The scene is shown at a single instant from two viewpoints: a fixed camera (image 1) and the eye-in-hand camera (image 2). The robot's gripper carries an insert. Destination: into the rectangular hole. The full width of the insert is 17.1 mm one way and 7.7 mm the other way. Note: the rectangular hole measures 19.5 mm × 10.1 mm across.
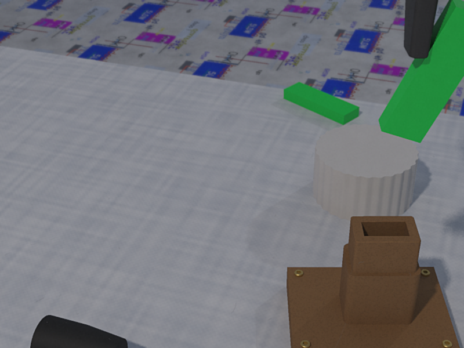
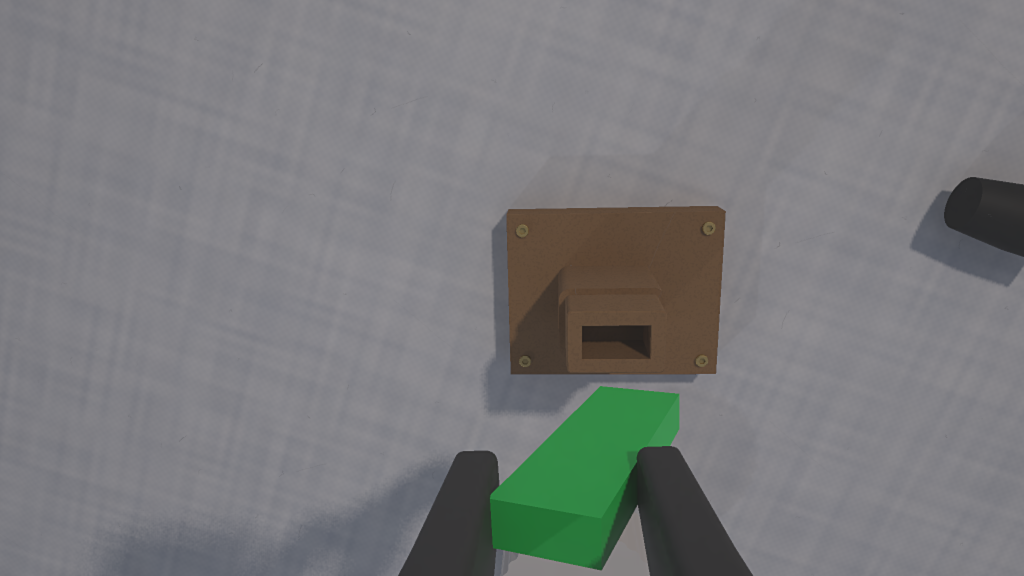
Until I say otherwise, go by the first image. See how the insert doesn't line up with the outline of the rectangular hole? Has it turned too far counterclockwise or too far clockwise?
counterclockwise

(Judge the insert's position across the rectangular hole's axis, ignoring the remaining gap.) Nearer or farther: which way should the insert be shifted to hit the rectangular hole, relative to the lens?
Farther

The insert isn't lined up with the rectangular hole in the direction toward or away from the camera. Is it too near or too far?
Too near

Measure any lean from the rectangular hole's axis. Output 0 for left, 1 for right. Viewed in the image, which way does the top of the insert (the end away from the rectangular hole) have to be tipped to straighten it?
0

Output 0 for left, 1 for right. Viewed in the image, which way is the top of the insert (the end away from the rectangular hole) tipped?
1

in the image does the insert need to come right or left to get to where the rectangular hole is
left
